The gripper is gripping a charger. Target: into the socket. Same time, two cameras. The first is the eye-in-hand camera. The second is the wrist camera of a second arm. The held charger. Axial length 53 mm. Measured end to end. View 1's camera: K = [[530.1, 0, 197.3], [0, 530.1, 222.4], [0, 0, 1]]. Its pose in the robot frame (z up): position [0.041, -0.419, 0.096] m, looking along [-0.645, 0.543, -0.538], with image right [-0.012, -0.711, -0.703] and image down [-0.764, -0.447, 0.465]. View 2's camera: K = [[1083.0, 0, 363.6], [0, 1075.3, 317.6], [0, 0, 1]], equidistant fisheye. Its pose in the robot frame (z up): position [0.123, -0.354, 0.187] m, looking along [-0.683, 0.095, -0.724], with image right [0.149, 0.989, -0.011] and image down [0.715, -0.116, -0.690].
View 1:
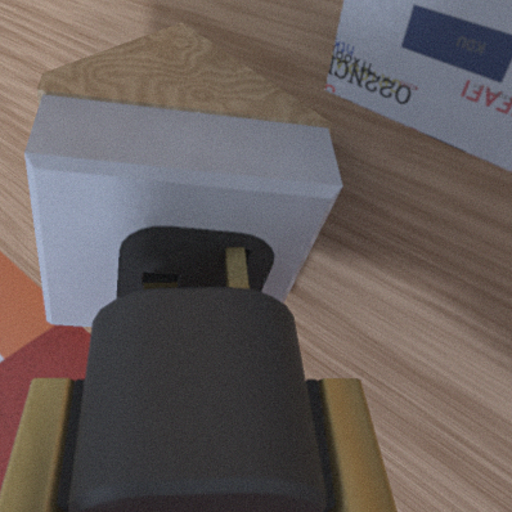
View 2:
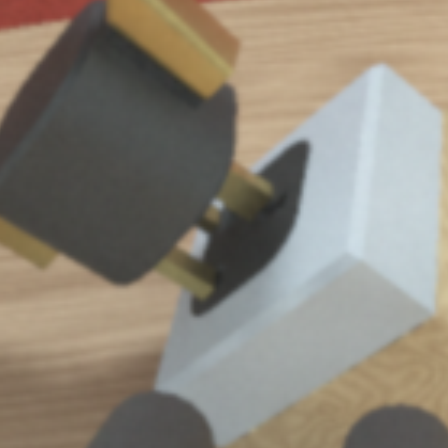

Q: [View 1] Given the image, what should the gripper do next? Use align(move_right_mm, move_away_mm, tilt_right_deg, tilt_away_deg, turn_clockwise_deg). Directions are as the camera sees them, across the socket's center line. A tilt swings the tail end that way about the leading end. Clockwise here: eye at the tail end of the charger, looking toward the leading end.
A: align(-0.2, 2.1, -1, 3, 8)
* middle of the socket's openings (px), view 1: [191, 282]
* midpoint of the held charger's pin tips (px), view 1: [192, 285]
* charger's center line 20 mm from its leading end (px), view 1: [194, 360]
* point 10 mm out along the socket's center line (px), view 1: [191, 318]
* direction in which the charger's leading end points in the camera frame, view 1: [-0.03, -0.72, 0.69]
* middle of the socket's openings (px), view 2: [249, 225]
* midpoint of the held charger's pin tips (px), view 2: [240, 226]
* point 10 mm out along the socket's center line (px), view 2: [213, 200]
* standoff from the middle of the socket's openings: 2 mm
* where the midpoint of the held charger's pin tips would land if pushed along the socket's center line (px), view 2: [248, 232]
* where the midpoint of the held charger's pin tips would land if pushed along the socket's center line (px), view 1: [192, 277]
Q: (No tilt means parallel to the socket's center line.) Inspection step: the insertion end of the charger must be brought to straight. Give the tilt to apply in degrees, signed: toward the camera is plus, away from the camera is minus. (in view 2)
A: 1.9°
